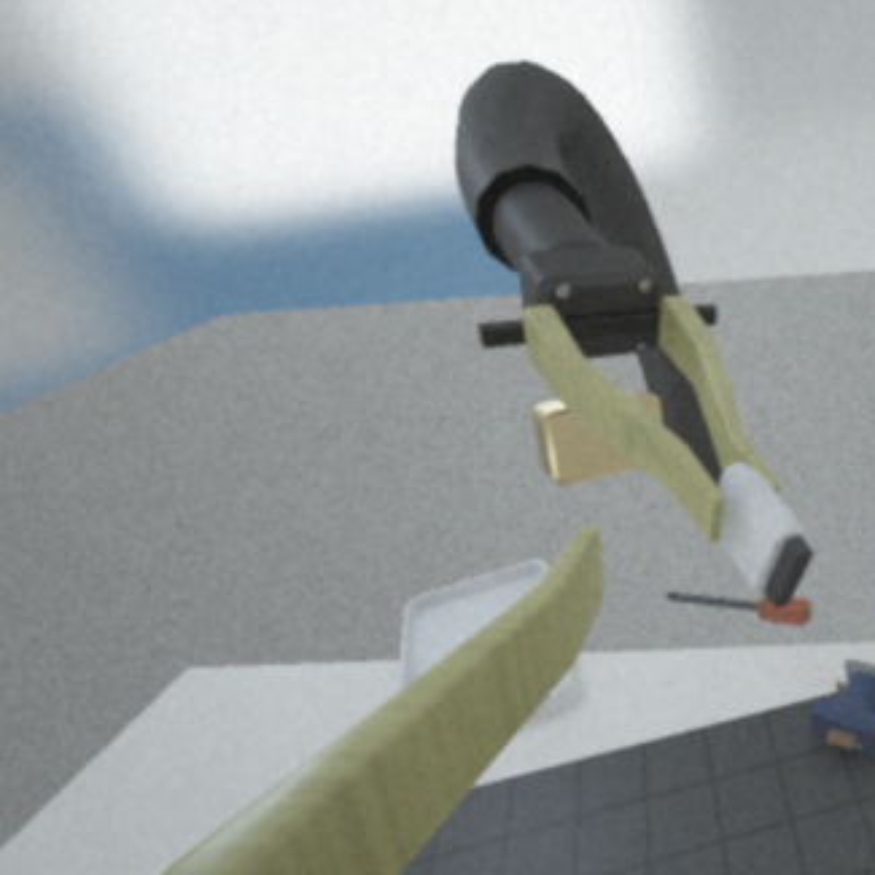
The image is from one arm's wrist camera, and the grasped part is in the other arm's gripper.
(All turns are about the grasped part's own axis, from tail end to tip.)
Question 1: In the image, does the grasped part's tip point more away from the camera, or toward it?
Toward
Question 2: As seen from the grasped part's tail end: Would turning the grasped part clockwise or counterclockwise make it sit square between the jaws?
Clockwise
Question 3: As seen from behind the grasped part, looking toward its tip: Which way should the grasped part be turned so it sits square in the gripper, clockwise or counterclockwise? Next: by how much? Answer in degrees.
13° clockwise
